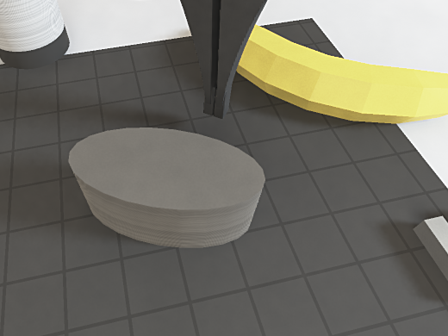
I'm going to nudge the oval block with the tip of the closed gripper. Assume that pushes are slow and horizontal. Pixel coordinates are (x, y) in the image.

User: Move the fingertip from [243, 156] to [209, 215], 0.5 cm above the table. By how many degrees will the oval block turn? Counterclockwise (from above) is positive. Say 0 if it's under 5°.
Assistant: -27
